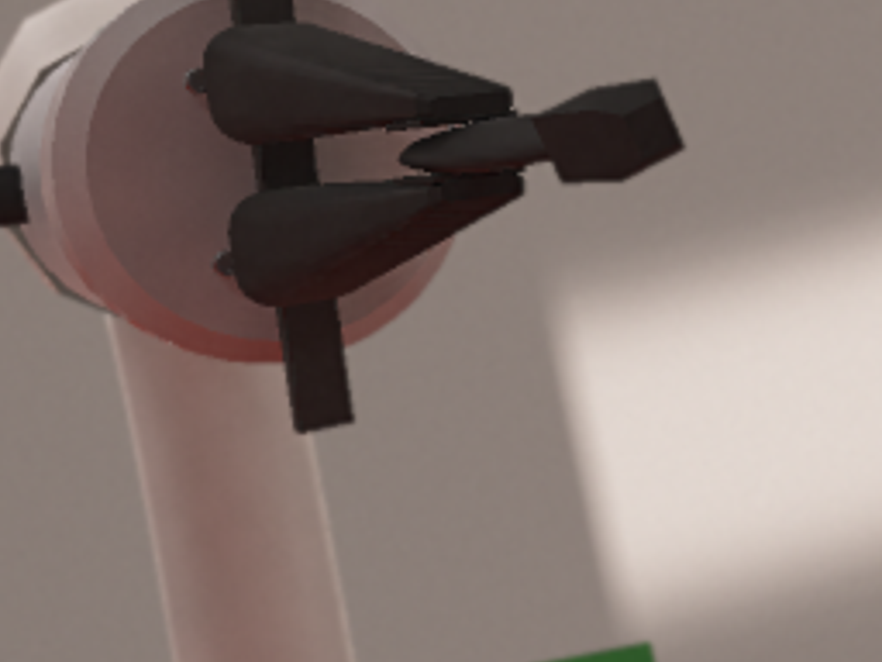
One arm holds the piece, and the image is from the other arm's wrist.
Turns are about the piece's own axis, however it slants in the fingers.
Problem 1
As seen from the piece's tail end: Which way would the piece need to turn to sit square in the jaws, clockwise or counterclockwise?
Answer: Counterclockwise
